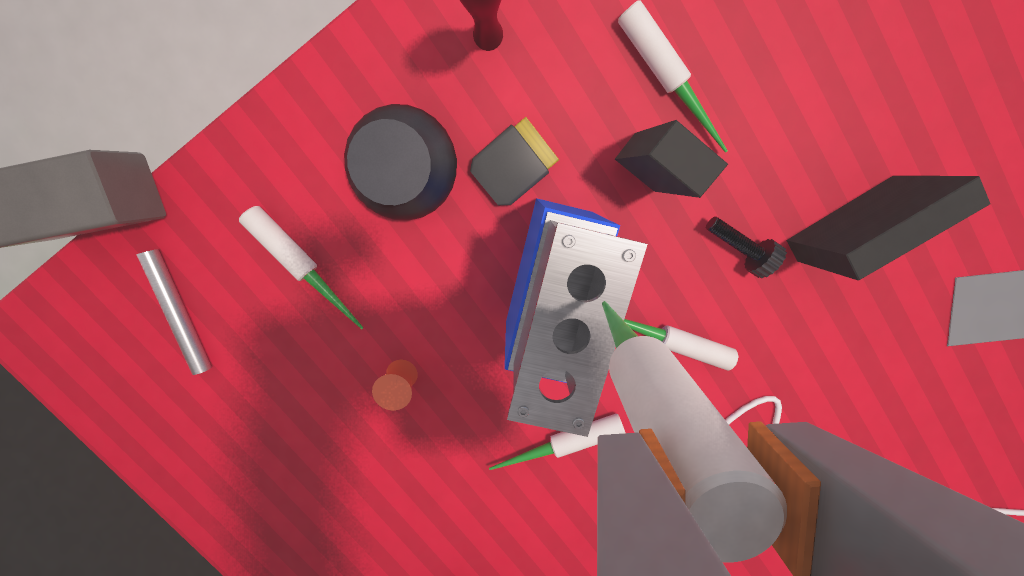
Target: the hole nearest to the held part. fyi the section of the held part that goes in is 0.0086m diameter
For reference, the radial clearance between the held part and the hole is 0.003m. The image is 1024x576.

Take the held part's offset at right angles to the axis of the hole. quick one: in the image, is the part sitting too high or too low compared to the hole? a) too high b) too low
b
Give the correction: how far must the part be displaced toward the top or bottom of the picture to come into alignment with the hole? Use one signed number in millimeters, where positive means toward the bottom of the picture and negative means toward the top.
-4 mm
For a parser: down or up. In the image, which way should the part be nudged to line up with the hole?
up
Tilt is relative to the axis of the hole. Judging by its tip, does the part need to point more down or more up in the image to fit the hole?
down
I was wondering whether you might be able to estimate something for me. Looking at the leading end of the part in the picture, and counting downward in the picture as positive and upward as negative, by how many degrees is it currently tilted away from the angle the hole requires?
-2°
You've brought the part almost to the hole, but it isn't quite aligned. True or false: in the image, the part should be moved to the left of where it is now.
True
